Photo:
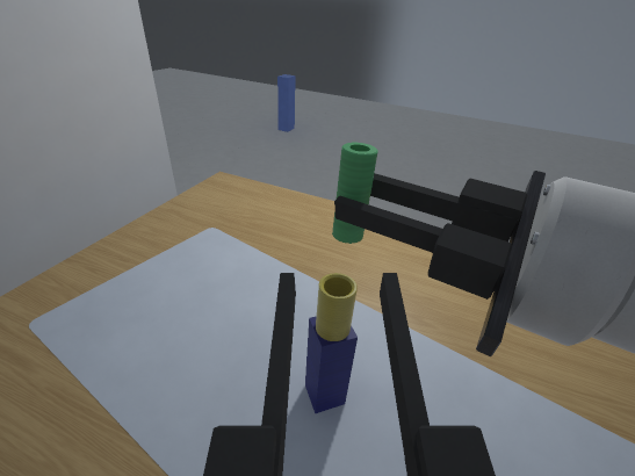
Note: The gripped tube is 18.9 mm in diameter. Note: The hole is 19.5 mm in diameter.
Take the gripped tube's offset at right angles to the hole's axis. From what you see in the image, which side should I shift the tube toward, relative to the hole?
The left

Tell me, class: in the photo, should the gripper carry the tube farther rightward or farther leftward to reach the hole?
It should carry it farther leftward.

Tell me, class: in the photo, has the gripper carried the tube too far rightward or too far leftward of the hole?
It has carried it too far rightward.
